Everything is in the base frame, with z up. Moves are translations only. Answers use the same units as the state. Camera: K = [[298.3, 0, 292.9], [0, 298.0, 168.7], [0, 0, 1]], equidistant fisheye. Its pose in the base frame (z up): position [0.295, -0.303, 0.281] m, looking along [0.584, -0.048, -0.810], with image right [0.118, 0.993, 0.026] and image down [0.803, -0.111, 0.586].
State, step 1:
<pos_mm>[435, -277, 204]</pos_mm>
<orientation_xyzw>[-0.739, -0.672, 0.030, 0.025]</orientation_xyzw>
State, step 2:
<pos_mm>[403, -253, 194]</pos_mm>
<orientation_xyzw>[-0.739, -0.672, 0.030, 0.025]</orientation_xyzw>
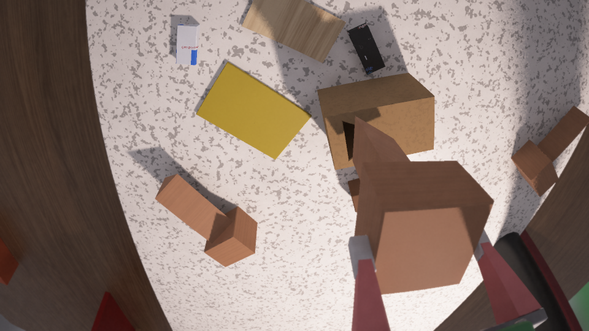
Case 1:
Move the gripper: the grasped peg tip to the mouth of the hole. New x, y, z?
[411, -257, 181]
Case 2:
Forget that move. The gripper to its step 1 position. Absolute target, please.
[435, -277, 204]
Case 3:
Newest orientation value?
[-0.739, -0.672, 0.030, 0.025]
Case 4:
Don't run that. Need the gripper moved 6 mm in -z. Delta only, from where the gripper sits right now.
[0, 0, -6]
